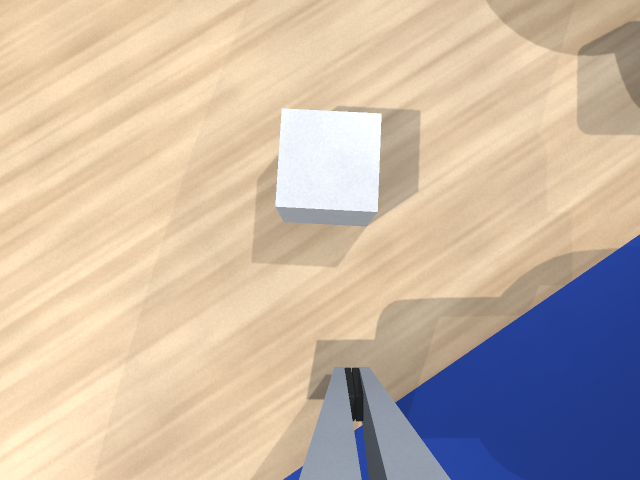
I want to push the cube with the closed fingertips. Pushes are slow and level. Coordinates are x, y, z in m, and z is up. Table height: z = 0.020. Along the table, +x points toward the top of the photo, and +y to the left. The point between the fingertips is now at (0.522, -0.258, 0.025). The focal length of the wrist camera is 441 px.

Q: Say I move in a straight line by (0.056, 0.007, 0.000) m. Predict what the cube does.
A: It slides along with almost no turn.

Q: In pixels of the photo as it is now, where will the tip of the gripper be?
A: (330, 211)

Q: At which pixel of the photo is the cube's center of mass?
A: (328, 172)

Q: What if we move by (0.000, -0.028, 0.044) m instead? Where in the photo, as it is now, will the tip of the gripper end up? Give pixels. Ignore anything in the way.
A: (485, 417)

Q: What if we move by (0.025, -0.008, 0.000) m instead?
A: (374, 302)

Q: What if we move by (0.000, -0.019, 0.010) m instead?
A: (416, 385)

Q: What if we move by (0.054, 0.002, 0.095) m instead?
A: (381, 102)
